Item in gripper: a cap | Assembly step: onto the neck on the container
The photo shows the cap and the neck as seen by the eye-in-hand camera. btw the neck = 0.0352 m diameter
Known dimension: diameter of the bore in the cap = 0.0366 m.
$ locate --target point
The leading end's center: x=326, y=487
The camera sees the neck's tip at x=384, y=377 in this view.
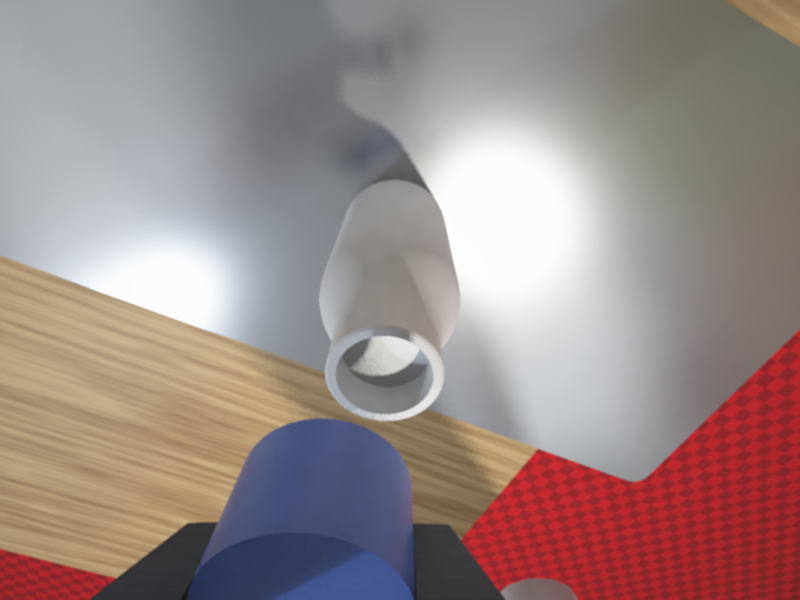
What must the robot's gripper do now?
Swing the cap's rear end 7° away from the viewer, pivoting on its leading end. Shift the cap 11 mm to the right and 11 mm toward the viewer. Then push it straight on.
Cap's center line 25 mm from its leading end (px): x=308, y=584
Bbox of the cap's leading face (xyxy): [241, 418, 410, 548]
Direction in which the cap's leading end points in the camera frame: [0.00, -0.38, 0.92]
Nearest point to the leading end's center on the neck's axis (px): x=378, y=462
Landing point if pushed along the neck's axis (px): x=343, y=400
